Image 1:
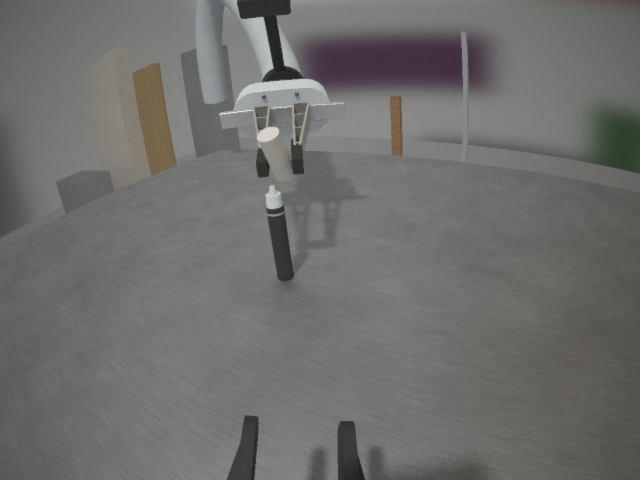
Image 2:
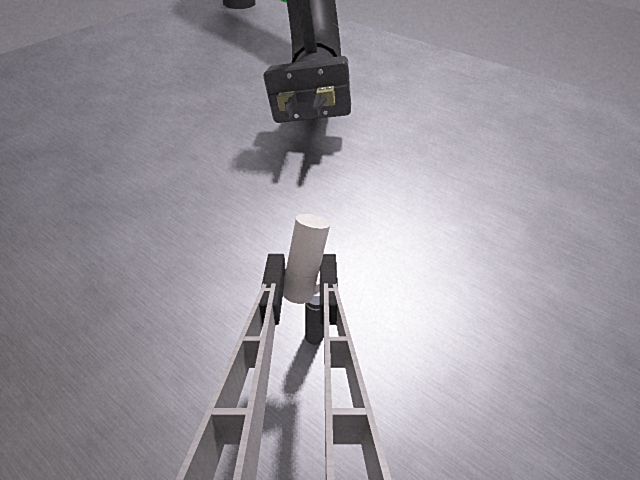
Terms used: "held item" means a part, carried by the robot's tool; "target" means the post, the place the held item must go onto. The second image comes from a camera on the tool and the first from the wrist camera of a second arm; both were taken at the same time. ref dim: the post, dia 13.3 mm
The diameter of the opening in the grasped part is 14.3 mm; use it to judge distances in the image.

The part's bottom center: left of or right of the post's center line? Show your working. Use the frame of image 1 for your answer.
Bottom at (285,174), post at (271,186)
Gap along the axis ≈ 5.3 mm
Pushed straight on, it lands at (285,180)
Its miss has a component of 14.5 px right
Scale that way ≈ 1.26 px/mm
Offset = 14.5 / 1.26 = 11.5 mm
Final answer: Right

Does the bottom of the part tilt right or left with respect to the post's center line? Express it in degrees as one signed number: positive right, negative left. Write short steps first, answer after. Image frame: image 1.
Bottom at (285,174)
30 mm back along its center line: (273,146)
If it were straight, that would be at (280,137)
The difference has a component of 8.5 px left
At about 1.31 px/mm, that's 8.5 / 1.31 = 6.5 mm
Its tail end leans asin(6.5 / 30) = 13° that way, so its bottom points right
Final answer: 13

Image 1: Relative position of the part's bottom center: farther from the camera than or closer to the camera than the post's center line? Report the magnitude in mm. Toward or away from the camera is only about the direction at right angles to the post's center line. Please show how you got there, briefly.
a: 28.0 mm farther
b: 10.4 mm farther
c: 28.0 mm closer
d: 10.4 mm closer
Image 1: bottom at (285,174), post at (271,186)
Image 2: bottom at (297,294), post at (317,281)
Let g be the gap along the axis, d the offset away from image 1's camera, and s the offset to the right in image 1
s ≈ 11.5 mm
In image 1 it looks 7.9 mm out along the axis: 0.96 g + 0.29 d - 0.01 s = 7.9
In image 2 it looks -7.5 mm out along the axis: 0.5 g - 0.86 d - 0.1 s = -7.5
Solving: g = 5.2 mm, d = 10.4 mm
Final answer: b

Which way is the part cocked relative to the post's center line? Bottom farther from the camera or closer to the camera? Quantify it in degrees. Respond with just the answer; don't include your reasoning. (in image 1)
28 degrees farther
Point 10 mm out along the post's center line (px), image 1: (270,173)
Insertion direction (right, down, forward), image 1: [0.08, 0.89, 0.45]
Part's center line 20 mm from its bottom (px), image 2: (304,261)
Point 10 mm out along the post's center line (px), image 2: (317,271)
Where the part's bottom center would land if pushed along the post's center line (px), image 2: (297,299)
